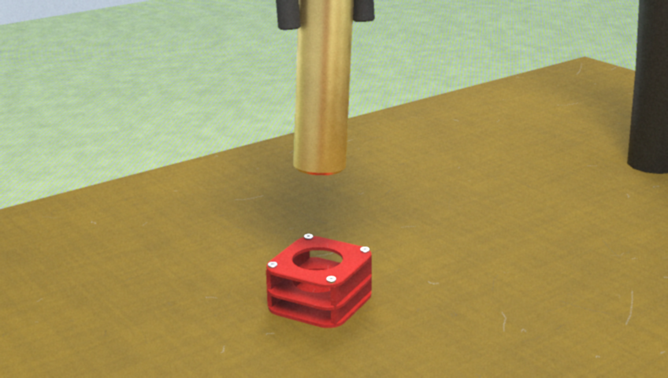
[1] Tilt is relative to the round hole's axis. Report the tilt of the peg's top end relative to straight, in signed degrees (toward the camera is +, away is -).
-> -6.0°
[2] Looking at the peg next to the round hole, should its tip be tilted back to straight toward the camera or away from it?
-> Its tip should be tilted back away from the camera.
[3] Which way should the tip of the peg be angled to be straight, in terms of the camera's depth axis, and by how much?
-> Away from the camera, 6.0°
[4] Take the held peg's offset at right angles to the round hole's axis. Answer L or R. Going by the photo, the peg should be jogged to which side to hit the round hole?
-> L
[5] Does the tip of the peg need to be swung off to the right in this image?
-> Yes.
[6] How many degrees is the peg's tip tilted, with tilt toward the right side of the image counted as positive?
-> -3.3°
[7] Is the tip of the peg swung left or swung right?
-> It's swung left.
